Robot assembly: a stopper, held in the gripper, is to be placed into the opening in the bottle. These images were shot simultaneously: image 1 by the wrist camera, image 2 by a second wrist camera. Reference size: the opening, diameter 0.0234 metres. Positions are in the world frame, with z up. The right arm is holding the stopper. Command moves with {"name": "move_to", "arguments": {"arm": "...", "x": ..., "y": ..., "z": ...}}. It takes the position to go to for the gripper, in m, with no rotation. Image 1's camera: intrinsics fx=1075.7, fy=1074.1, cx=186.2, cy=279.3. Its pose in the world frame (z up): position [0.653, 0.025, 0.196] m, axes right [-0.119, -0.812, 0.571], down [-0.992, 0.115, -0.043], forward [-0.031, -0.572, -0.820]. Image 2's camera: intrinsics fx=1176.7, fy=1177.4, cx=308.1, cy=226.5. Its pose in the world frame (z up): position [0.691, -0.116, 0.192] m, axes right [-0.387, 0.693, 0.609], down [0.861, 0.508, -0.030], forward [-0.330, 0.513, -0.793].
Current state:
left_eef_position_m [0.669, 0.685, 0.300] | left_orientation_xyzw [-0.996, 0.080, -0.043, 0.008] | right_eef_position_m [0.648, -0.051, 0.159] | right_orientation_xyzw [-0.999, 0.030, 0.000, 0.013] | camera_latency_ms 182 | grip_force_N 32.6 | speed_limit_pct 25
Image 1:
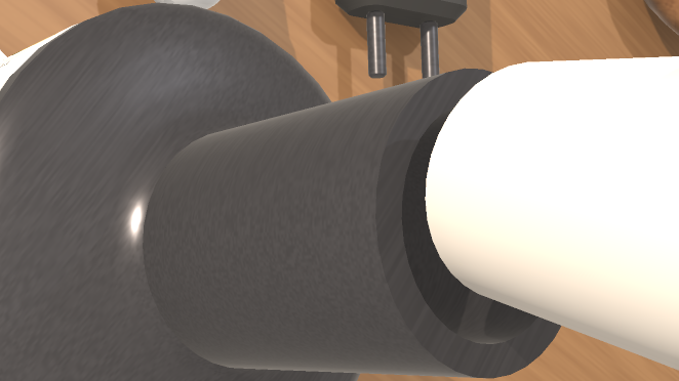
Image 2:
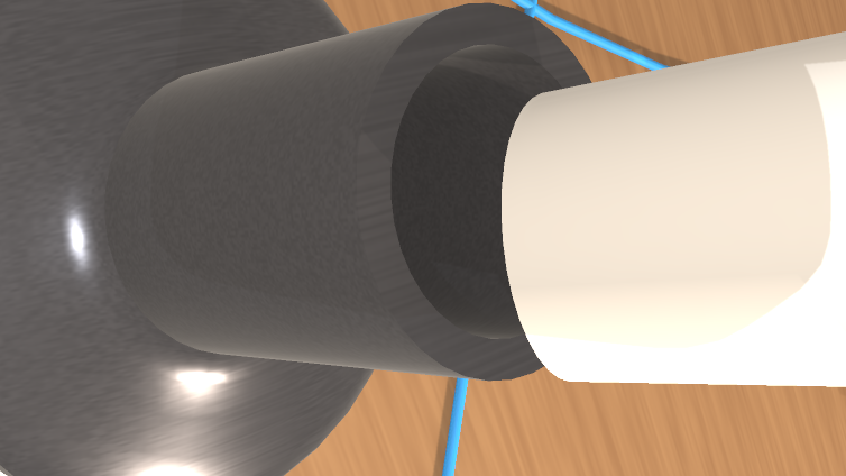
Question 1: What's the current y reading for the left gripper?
0.685 m

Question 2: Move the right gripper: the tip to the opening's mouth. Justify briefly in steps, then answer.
Now at [0.648, -0.051, 0.159]
Move by [-0.003, -0.002, -0.006]
x: 0.648 - 0.003 = 0.645
y: -0.051 - 0.002 = -0.053
z: 0.159 - 0.006 = 0.153
Answer: {"name": "move_to", "arguments": {"arm": "right", "x": 0.645, "y": -0.053, "z": 0.153}}

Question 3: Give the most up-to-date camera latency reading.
182 ms
